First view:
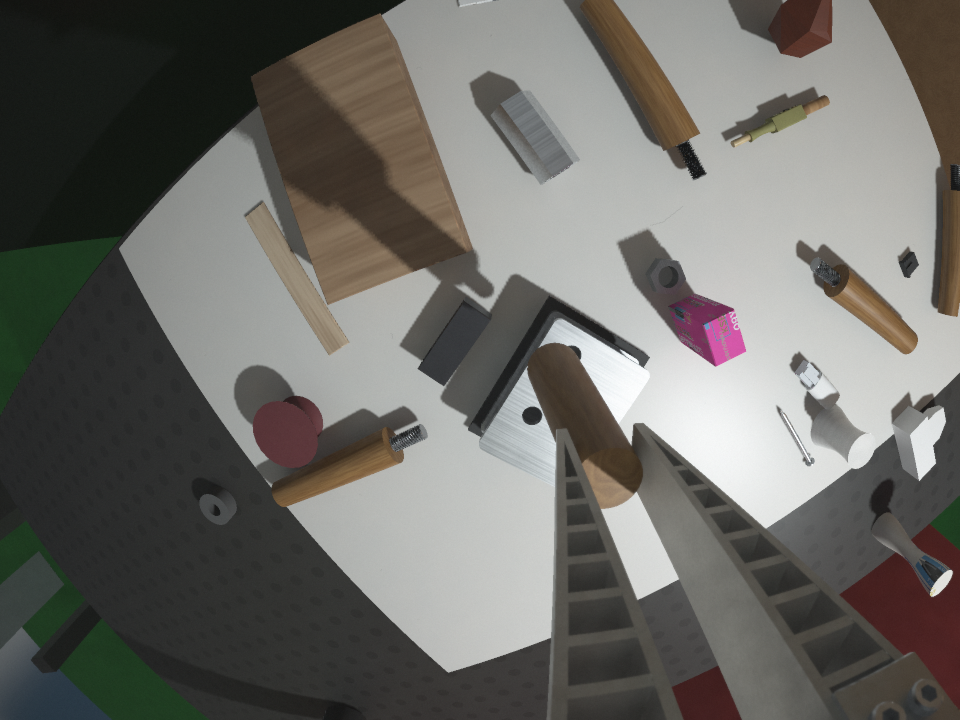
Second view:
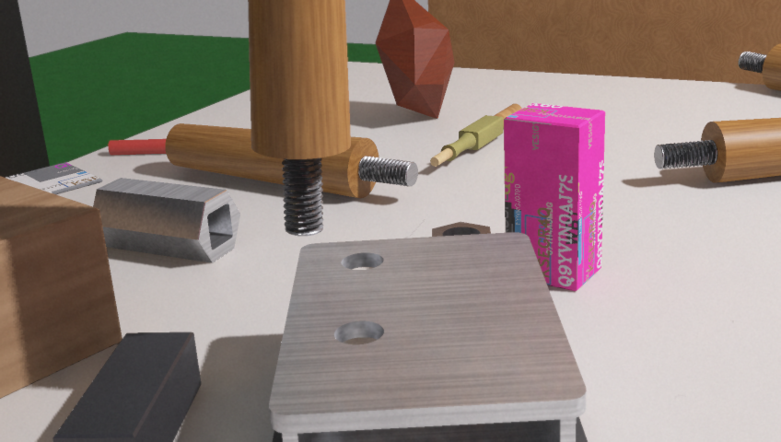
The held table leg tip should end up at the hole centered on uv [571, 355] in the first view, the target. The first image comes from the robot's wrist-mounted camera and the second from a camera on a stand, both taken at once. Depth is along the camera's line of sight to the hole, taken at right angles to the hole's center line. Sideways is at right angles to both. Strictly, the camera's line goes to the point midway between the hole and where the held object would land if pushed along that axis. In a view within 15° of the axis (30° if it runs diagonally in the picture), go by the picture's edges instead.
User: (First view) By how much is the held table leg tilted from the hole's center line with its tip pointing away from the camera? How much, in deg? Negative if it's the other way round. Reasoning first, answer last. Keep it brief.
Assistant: Tip at (546, 354)
50 mm back along its center line: (564, 390)
If it were straight, that would be at (557, 388)
The difference has a component of 4.4 px further from the camera
At about 2.37 px/mm, that's 4.4 / 2.37 = 1.9 mm
Its rear end leans asin(1.9 / 50) = 2° that way, so its tip points nearer to the camera
Answer: -2
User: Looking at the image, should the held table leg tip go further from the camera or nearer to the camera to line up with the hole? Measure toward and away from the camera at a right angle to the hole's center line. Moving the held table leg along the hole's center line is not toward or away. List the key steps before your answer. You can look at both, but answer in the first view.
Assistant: The first view: tip at (546, 354), hole at (571, 355)
The second view: tip at (304, 229), hole at (362, 261)
Let g be the gap along the axis, d the offset away from the first view's camera, and s the offset to the right in the first view
s ≈ -11.4 mm
In the first view it looks -5.9 mm out along the axis: 0.3 g + 0.95 d + 0.07 s = -5.9
In the second view it looks 8.9 mm out along the axis: 0.92 g - 0.25 d + 0.31 s = 8.9
Solving: g = 11.1 mm, d = -8.9 mm
Answer: further
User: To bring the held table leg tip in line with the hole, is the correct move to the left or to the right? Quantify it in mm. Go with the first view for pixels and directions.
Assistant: 11.4 mm right
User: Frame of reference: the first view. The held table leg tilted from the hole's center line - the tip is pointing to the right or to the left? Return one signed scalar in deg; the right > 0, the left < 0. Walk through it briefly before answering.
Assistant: Tip at (546, 354)
50 mm back along its center line: (564, 390)
If it were straight, that would be at (557, 388)
The difference has a component of 5.9 px to the right
At about 2.54 px/mm, that's 5.9 / 2.54 = 2.3 mm
Its rear end leans asin(2.3 / 50) = 3° that way, so its tip points to the left
Answer: -3
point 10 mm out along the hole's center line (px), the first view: (573, 360)
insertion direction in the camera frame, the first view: [0.04, -0.26, 0.96]
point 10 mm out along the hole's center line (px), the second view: (359, 225)
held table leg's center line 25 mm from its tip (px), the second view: (301, 132)
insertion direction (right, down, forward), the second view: [0.06, 0.93, 0.36]
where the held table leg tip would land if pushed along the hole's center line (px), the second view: (308, 270)
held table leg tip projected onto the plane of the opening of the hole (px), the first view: (544, 349)
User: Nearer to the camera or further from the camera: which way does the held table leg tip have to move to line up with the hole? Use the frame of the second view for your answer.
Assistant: further
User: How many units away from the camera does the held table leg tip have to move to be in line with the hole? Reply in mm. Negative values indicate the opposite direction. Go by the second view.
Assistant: 3.0
